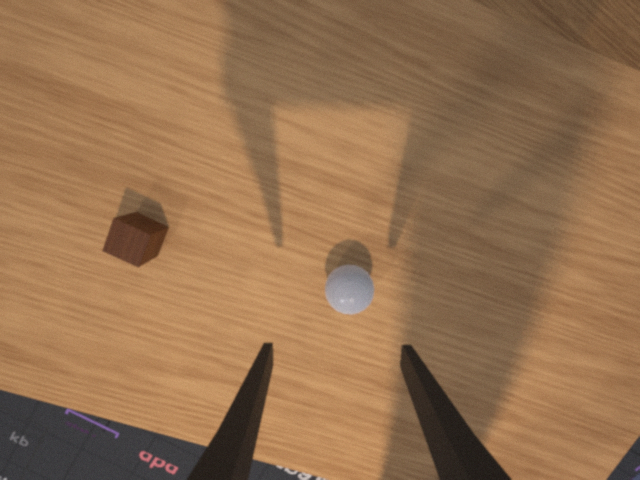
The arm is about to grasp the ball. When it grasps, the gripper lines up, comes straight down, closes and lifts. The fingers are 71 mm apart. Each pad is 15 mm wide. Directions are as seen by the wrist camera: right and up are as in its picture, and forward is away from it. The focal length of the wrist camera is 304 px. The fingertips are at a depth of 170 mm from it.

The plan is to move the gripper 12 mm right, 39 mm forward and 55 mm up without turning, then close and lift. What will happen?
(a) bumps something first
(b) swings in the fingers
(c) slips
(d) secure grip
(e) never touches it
e

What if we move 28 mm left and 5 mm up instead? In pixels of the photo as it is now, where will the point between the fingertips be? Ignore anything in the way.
[287, 344]

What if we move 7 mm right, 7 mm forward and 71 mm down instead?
[349, 472]

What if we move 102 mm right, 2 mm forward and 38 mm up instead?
[517, 284]

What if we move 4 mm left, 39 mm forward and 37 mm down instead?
[327, 386]

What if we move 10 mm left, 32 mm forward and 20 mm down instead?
[319, 365]

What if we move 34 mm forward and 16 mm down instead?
[334, 359]

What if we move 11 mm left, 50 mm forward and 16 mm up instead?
[317, 306]

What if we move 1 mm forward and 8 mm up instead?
[336, 338]
